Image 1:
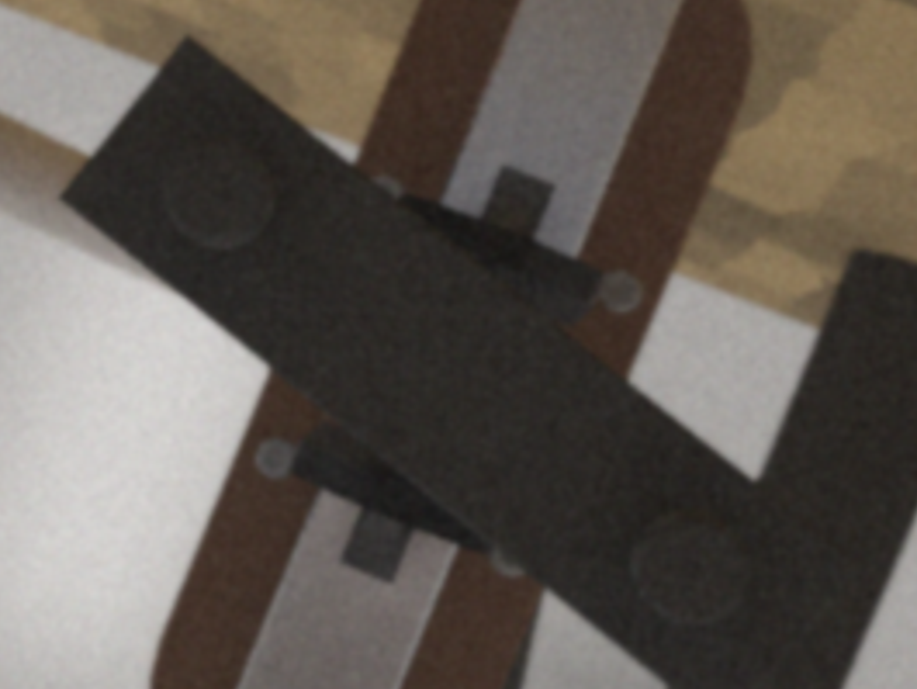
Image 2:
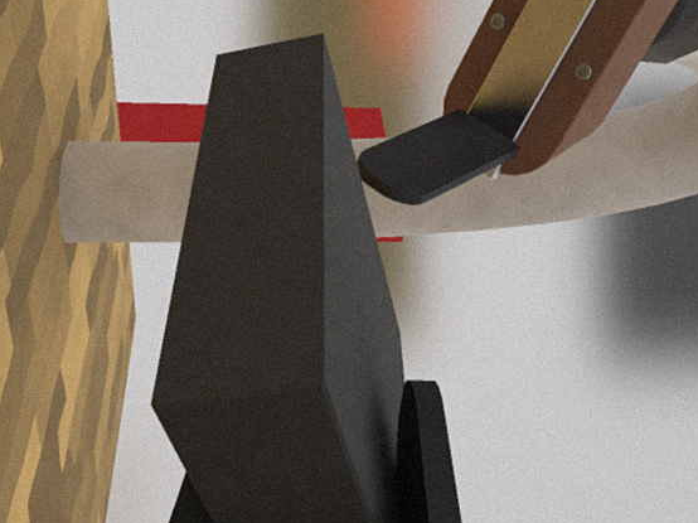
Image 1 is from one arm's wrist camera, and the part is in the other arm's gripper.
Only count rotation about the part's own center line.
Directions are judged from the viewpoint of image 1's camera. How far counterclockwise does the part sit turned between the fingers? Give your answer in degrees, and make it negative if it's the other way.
-16.3
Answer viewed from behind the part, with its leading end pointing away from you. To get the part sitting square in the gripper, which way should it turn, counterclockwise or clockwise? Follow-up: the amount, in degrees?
Clockwise, 16.3°
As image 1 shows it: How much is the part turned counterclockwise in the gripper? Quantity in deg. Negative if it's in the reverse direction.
-16.3
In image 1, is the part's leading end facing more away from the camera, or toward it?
Toward
